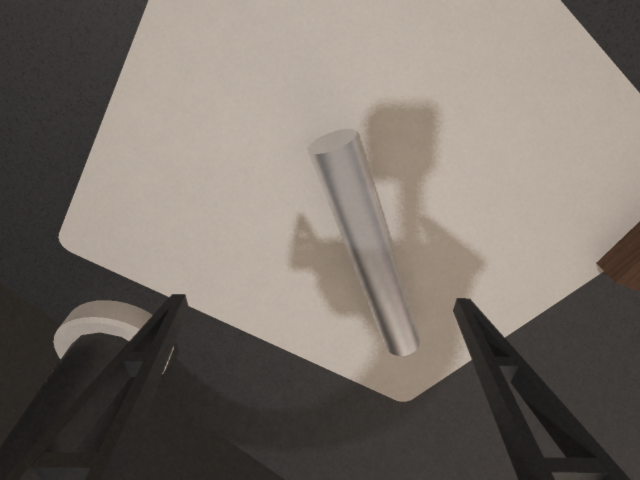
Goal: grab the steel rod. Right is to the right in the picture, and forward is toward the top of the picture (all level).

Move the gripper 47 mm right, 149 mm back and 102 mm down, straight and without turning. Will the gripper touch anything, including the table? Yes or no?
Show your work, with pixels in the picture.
Path of the gripper's tip: [321, 302] to [383, 351]
Height above the table: 140 mm to 38 mm
Nothing is in the way.
Answer: No

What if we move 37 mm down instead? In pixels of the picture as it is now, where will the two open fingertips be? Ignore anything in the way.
[217, 230] and [424, 233]

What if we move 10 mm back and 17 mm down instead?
[208, 288] and [433, 291]

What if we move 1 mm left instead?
[184, 300] and [452, 304]
